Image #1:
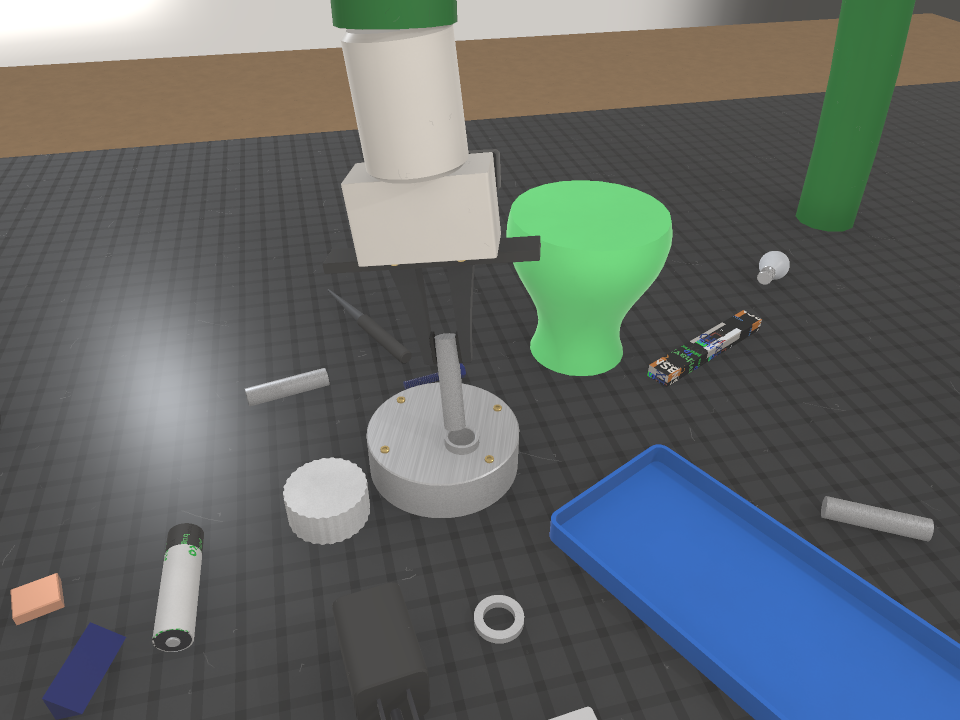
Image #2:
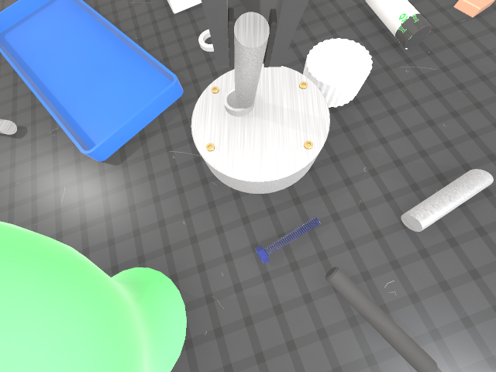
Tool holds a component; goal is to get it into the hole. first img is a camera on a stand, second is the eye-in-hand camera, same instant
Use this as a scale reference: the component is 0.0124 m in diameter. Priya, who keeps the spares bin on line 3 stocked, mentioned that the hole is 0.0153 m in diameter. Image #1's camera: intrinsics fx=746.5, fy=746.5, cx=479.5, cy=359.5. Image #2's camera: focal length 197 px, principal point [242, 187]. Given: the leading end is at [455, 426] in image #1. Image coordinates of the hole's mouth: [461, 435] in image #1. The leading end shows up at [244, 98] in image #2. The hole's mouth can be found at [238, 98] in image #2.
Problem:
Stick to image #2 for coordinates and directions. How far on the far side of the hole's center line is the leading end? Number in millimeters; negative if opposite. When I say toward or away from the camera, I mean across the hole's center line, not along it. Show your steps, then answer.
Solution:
Image #2: leading end at [244, 98], hole at [238, 98]
Image #1: leading end at [455, 426], hole at [461, 435]
Let g be the gap along the axis, d the offset away from image #2's camera, and s the offset to the right in image #2
s ≈ 3.9 mm
In image #2 it looks -0.8 mm out along the axis: 0.67 g + 0.74 d - 0.02 s = -0.8
In image #1 it looks 5.5 mm out along the axis: 0.74 g - 0.68 d + 0.01 s = 5.5
Solving: g = 3.5 mm, d = -4.2 mm
So: -4.2
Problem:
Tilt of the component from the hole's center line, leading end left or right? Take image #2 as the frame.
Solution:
Left
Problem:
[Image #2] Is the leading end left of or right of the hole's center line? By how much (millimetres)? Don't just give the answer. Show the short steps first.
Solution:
Leading end at [244, 98], hole at [238, 98]
Gap along the axis ≈ 3.5 mm
Pushed straight in, it lands at [245, 102]
Its miss has a component of 6.0 px right
Scale that way ≈ 1.55 px/mm
Offset = 6.0 / 1.55 = 3.9 mm
So: 3.9 mm right
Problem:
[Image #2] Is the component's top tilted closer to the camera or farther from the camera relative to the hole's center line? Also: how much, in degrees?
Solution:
19° closer
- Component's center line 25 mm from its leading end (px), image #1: [450, 386]
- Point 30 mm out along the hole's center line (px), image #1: [461, 395]
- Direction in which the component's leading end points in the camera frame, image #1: [0.08, 0.95, 0.31]
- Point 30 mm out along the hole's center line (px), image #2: [231, 54]
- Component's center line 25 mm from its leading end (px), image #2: [247, 76]
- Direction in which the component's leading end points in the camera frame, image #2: [-0.03, -0.01, 1.00]
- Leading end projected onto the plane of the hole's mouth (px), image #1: [455, 431]
